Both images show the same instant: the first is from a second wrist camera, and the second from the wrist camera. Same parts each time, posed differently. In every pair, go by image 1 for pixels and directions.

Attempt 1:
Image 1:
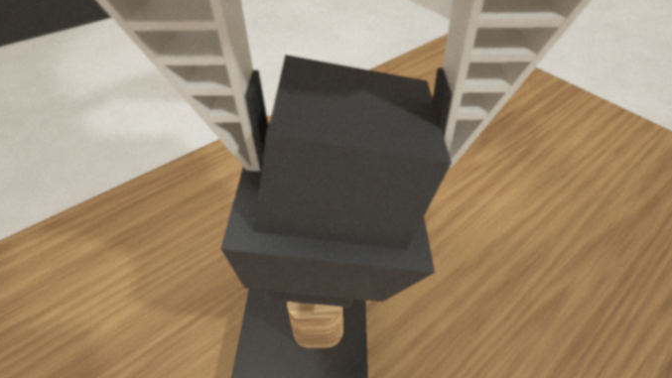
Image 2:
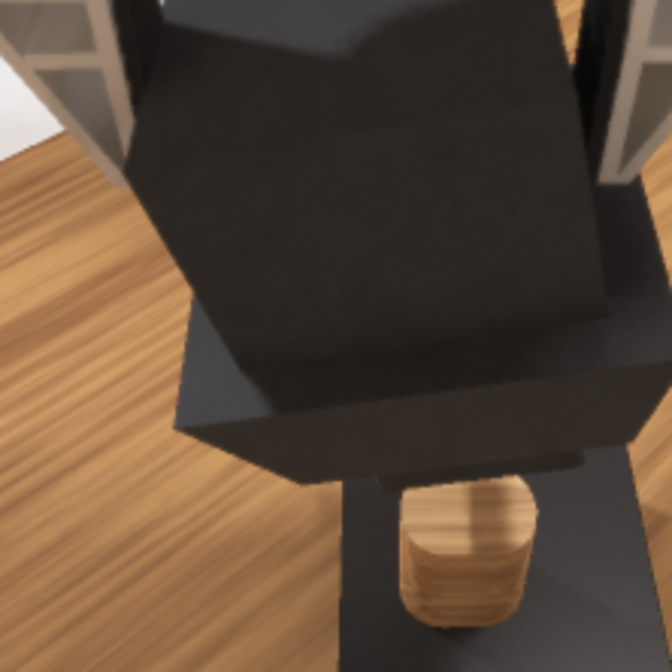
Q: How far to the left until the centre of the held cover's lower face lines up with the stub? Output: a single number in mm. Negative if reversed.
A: -0.4
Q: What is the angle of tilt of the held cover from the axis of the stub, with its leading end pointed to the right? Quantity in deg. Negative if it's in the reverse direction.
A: -13
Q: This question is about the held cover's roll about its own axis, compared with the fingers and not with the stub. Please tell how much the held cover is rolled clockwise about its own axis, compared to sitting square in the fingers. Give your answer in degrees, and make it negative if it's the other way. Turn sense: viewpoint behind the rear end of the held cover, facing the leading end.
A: 0
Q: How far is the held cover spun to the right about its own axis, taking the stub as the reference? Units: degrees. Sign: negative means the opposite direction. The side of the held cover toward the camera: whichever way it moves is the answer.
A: 0
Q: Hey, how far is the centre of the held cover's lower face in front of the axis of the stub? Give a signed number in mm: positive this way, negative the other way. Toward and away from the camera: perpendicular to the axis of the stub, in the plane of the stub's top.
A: 2.8

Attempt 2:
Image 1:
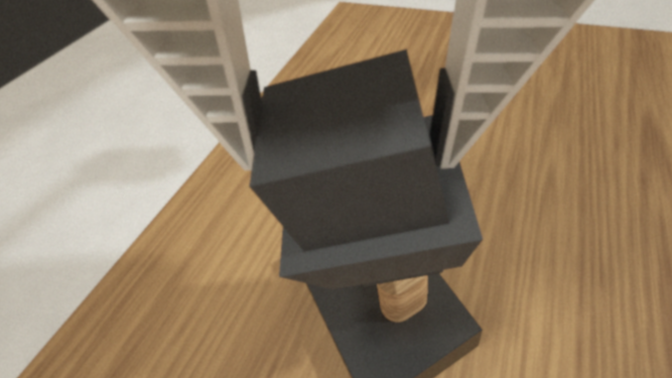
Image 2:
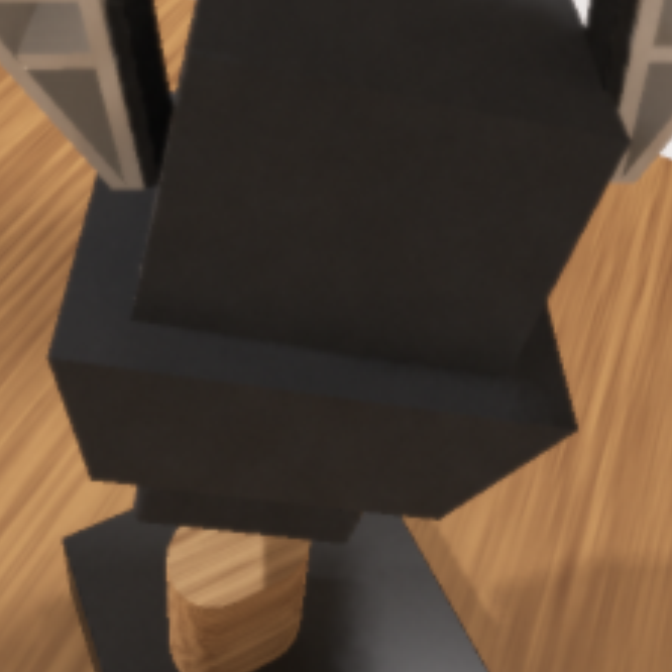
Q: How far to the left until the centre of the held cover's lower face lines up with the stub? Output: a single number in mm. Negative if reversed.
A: -0.5
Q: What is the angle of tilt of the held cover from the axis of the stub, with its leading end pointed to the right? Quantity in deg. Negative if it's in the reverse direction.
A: 10
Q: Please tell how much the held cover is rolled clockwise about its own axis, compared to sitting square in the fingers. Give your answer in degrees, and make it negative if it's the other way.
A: -2
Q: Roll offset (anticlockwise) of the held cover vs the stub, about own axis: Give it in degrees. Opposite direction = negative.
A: -26
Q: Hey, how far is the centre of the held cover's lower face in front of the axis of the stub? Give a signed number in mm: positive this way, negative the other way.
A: 2.0

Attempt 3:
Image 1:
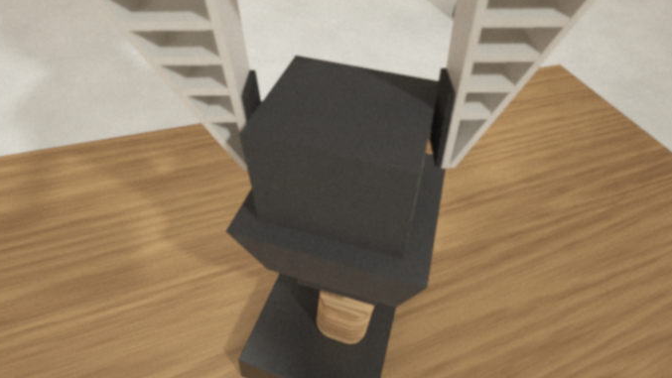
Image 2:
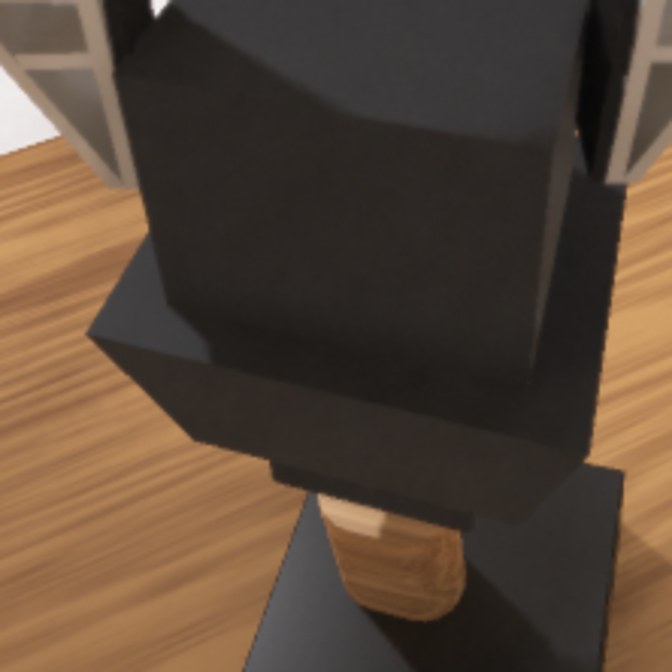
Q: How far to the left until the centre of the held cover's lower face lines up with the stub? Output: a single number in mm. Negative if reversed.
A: -3.3
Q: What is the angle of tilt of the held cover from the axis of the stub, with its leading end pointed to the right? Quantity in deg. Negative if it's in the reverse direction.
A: 5
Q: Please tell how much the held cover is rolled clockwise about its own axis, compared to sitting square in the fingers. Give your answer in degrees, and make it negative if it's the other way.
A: 17
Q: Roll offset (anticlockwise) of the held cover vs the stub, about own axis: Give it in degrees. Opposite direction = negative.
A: 1
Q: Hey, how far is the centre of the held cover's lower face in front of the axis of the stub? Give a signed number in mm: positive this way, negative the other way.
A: -1.1
